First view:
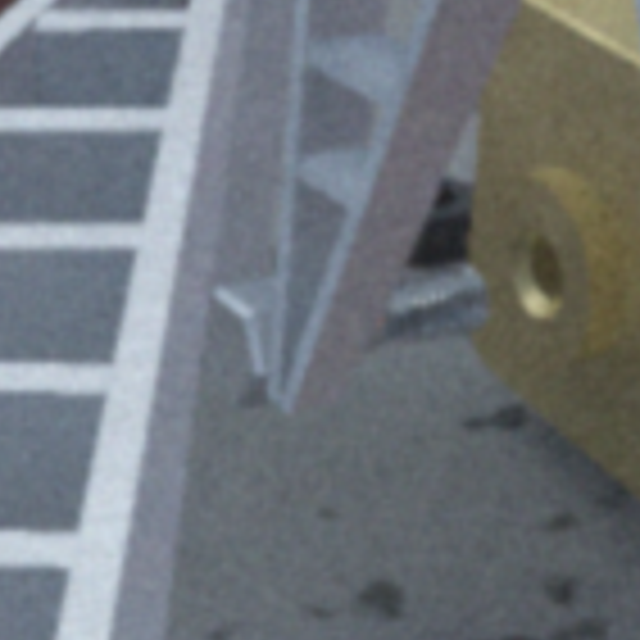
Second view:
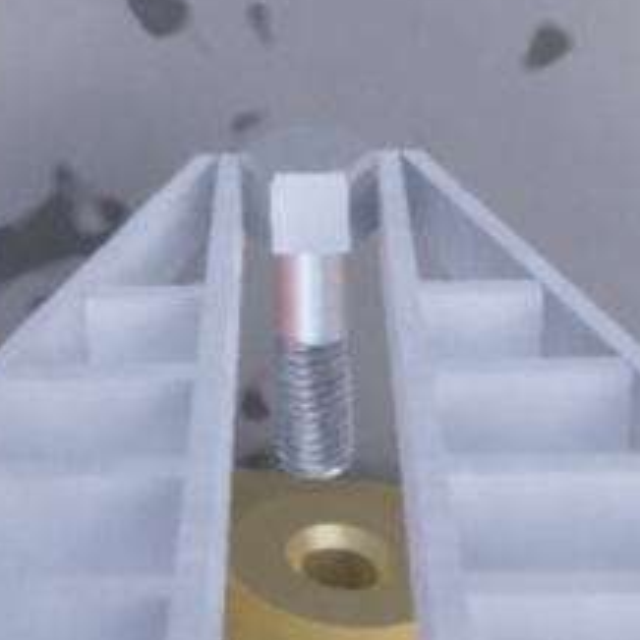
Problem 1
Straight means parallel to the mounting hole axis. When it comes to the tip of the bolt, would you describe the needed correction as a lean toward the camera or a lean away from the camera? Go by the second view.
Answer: Toward
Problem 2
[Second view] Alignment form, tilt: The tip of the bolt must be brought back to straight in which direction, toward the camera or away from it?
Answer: The tip must be brought back 5° toward the camera.
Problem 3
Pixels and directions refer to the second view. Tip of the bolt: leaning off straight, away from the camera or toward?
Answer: Away
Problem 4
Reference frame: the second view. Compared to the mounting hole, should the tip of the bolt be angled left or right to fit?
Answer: Left.
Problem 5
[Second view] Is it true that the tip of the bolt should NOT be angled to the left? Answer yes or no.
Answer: no
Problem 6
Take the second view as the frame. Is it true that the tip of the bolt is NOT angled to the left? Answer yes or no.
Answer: yes
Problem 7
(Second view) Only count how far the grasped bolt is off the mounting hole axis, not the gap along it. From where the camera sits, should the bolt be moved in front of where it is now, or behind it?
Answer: behind
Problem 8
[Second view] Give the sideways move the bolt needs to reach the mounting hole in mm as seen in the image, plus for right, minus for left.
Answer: +3.0 mm
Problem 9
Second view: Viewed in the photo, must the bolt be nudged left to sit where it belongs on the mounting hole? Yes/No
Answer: No
